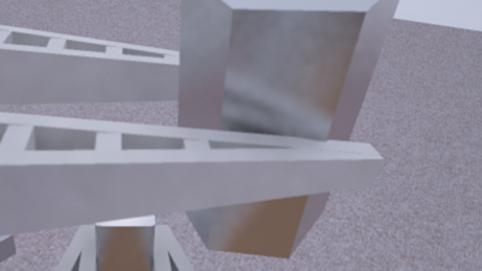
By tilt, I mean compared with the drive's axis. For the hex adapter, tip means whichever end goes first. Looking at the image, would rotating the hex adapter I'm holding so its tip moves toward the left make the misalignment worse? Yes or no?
No
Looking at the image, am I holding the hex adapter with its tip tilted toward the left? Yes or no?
No
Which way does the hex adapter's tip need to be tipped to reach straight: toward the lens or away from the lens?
Toward the lens, by 12°.
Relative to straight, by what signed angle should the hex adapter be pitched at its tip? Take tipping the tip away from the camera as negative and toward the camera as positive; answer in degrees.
+12°
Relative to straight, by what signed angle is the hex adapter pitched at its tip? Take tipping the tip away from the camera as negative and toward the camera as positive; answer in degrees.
-12°
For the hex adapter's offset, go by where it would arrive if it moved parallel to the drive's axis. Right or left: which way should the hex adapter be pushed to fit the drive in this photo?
It should be pushed to the left.
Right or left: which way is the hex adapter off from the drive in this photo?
It's off to the right.
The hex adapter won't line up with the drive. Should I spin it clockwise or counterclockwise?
Spin it 19° clockwise.
